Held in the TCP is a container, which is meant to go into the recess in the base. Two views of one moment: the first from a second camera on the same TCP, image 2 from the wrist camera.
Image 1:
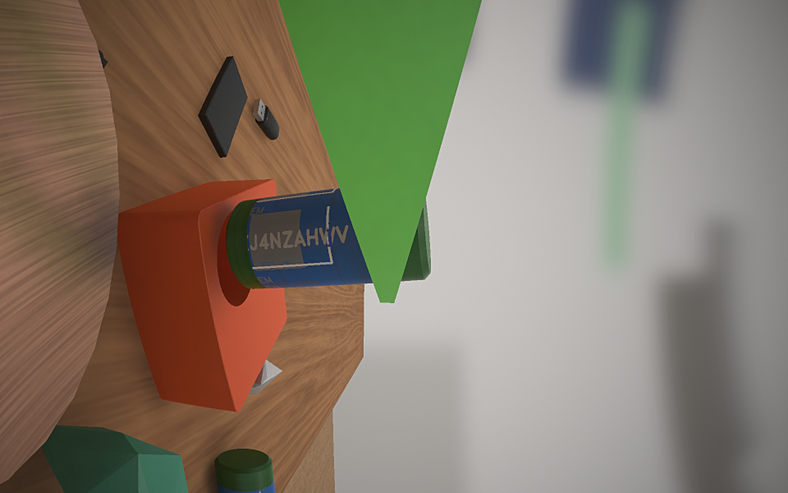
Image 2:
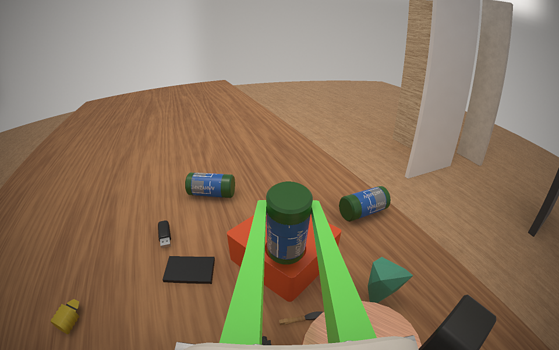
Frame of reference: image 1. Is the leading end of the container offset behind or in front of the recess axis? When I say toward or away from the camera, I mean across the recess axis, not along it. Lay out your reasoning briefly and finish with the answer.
Image 1: leading end at (246, 244), recess at (238, 257)
Image 2: leading end at (285, 250), recess at (285, 248)
Let g be the gap along the axis, d the offset away from image 1's camera, and s the offset downward in image 1
s ≈ -5.1 mm
In image 1 it looks 3.2 mm out along the axis: 0.92 g + 0.4 d + 0.01 s = 3.2
In image 2 it looks 0.3 mm across the axis (right is positive): -0.56 d + 0.83 s = 0.3
Solving: g = 7.1 mm, d = -8.1 mm
Final answer: In front
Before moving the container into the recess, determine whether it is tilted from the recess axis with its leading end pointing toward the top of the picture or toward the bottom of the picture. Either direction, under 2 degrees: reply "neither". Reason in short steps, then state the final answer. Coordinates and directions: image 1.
Leading end at (246, 244)
50 mm back along its center line: (374, 233)
If it were straight, that would be at (377, 245)
The difference has a component of 11.3 px toward the top of the picture
At about 2.84 px/mm, that's 11.3 / 2.84 = 4.0 mm
Its rear end leans asin(4.0 / 50) = 5° that way, so its leading end points toward the bottom of the picture
Final answer: Down
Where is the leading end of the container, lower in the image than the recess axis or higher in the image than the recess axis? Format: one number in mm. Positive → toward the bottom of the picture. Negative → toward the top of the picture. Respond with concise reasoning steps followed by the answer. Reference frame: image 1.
Leading end at (246, 244), recess at (238, 257)
Gap along the axis ≈ 7.1 mm
Pushed straight in, it lands at (230, 244)
Its miss has a component of 13.0 px toward the top of the picture
Scale that way ≈ 2.53 px/mm
Offset = 13.0 / 2.53 = 5.1 mm
Final answer: -5.1
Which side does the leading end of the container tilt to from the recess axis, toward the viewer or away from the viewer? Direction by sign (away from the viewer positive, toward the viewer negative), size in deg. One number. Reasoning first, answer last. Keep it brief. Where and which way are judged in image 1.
If it were straight, the container would be seen about 68° from end-on
It's seen about 60° from end-on
Its rear end leans 68 - 60 = 8° toward the viewer, so its leading end points away from the viewer
Final answer: 8
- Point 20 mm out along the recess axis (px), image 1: (284, 258)
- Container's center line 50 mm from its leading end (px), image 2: (288, 212)
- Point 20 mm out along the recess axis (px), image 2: (286, 232)
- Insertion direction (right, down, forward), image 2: [-0.02, 0.87, 0.49]
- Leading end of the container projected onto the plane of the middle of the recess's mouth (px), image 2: (285, 255)
